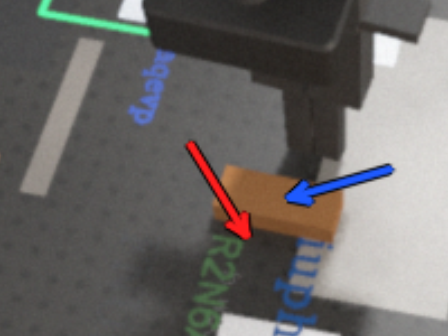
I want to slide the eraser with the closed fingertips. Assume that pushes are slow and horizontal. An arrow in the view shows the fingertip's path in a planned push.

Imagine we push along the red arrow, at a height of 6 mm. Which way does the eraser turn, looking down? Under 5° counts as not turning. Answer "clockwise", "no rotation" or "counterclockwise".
counterclockwise
